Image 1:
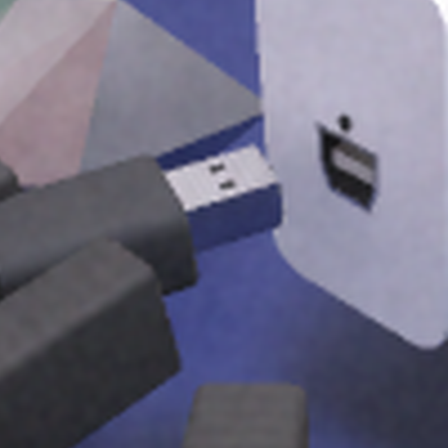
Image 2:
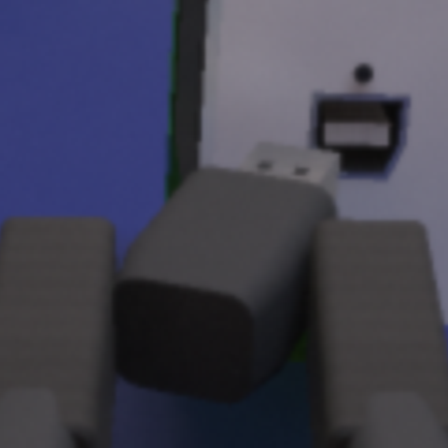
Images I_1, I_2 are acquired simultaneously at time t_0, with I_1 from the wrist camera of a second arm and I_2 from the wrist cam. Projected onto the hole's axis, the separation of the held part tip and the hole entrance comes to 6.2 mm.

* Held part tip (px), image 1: (272, 187)
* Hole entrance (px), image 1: (348, 170)
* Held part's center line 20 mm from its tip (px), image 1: (108, 239)
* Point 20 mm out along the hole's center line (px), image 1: (220, 248)
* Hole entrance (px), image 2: (357, 136)
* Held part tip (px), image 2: (298, 180)
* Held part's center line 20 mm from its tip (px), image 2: (233, 269)
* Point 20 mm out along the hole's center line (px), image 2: (387, 215)
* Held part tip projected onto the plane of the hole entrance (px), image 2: (292, 157)
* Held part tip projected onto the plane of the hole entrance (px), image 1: (310, 164)
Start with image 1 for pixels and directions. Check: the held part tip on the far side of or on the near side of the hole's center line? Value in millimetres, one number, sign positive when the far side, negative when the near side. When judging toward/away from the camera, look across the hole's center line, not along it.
6.2
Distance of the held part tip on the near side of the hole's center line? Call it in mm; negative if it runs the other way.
-6.2
